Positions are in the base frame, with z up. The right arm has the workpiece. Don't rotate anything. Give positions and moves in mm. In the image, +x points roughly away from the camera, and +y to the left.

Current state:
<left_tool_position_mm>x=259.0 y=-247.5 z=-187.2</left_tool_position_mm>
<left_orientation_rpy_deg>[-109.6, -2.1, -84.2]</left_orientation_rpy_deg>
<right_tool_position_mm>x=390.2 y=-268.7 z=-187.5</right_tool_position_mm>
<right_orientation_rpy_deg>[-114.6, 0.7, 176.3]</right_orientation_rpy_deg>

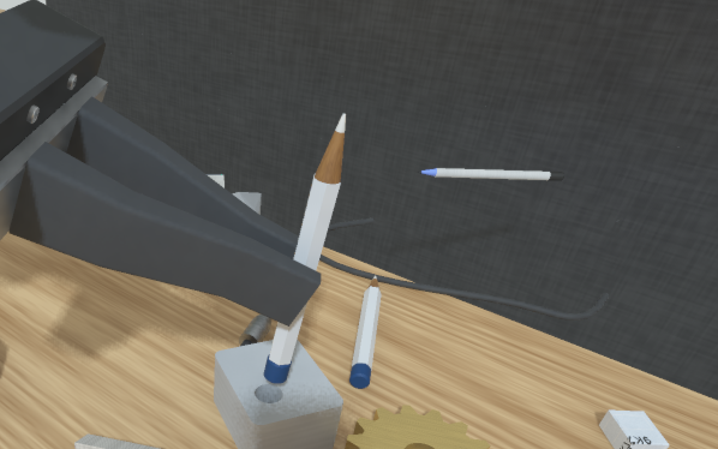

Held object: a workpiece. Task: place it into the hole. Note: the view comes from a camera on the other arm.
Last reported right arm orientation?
[-114.6, 0.7, 176.3]

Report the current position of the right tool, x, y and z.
x=390.2 y=-268.7 z=-187.5

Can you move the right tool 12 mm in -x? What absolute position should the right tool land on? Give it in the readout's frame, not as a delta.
x=378.2 y=-268.7 z=-187.5

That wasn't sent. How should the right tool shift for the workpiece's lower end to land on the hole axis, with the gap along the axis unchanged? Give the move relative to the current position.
x=-1.2 y=1.8 z=0.0
